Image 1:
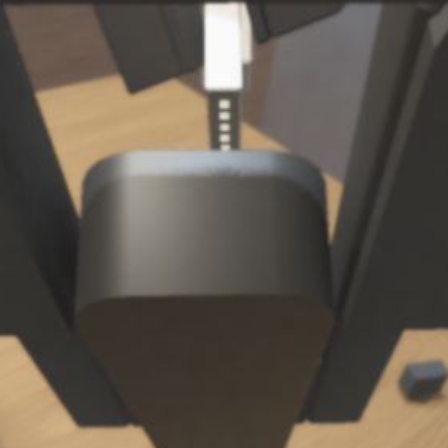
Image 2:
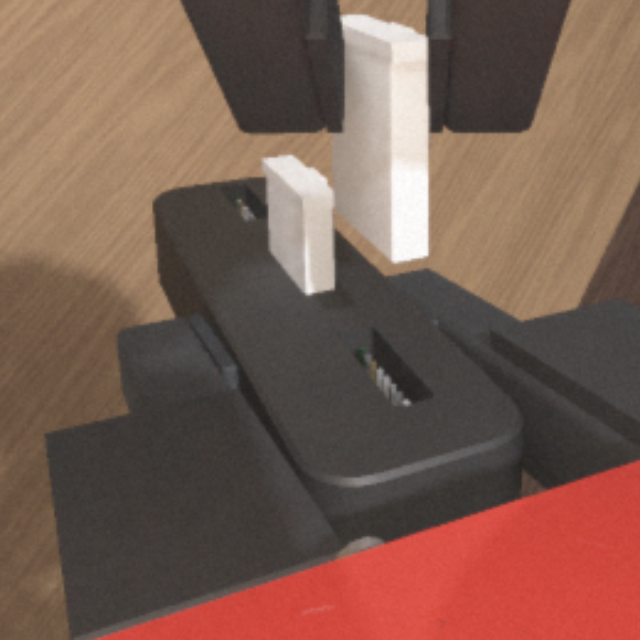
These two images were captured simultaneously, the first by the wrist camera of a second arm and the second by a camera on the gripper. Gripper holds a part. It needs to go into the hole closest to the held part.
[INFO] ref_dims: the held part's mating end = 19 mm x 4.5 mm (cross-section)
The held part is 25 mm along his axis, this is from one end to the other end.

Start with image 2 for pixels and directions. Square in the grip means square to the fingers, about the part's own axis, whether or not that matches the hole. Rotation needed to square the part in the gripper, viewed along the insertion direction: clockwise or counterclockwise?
Clockwise
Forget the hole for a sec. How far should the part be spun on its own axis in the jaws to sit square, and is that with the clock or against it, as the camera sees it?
25 degrees with the clock
